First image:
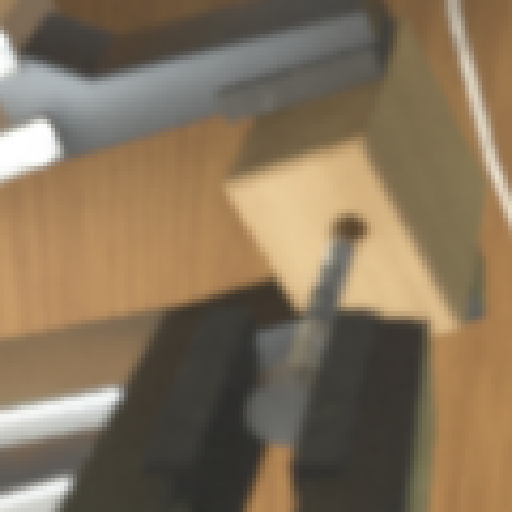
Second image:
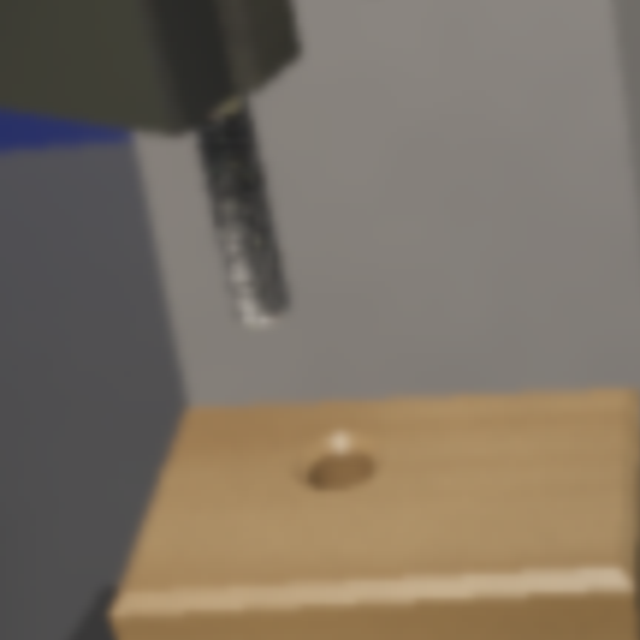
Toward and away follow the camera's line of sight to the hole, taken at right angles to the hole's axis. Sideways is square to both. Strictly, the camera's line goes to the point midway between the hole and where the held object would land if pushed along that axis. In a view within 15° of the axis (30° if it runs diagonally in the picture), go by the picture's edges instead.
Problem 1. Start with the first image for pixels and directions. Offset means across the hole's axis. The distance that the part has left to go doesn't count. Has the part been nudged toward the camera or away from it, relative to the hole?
Toward it
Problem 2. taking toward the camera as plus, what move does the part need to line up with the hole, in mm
-4.9 mm
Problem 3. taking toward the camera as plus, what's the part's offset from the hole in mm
+4.9 mm
